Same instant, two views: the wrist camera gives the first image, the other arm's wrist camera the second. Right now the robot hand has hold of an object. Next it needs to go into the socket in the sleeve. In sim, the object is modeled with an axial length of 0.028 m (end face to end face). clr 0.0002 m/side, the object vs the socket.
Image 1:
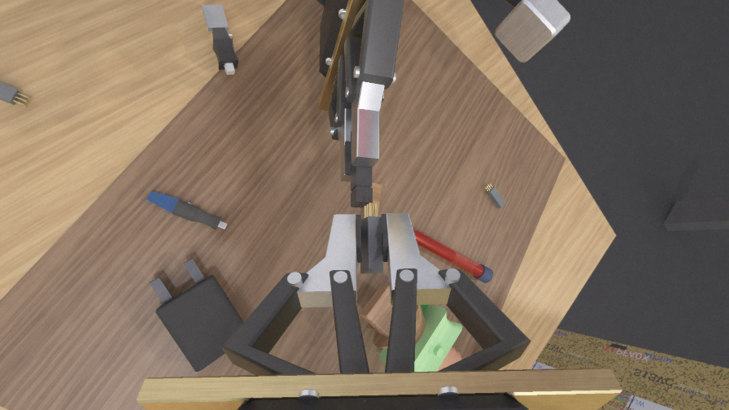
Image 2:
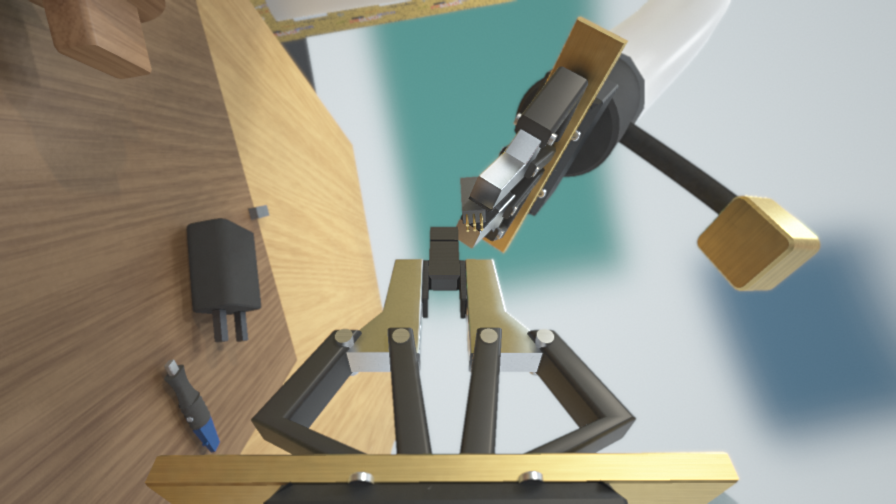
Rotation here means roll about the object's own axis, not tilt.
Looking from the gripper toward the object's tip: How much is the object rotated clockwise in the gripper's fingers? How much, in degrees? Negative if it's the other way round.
22.6

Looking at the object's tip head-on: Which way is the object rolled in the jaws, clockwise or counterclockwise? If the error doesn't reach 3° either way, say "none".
Counterclockwise

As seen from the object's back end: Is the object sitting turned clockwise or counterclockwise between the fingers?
Clockwise
